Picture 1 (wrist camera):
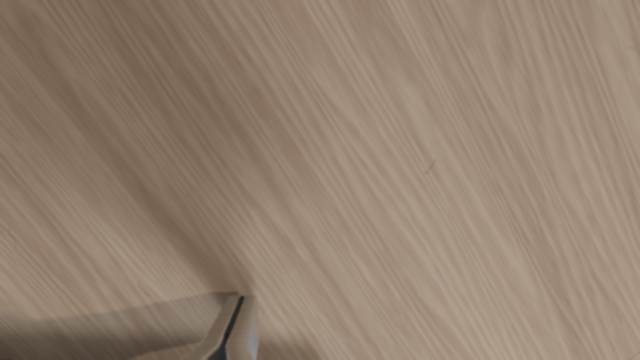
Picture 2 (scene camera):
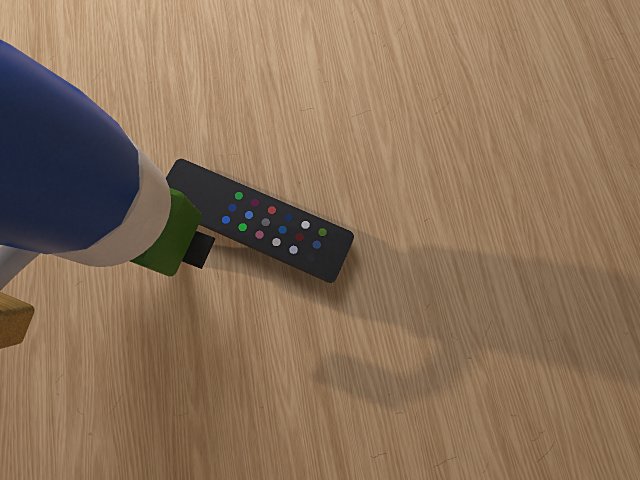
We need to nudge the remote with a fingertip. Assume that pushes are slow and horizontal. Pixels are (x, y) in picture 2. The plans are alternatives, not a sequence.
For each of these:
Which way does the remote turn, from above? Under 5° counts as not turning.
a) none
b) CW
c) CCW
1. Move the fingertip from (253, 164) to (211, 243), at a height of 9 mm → c
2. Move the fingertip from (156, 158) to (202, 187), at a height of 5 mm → a
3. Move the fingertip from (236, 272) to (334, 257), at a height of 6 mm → c
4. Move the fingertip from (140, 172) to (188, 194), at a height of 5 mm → a
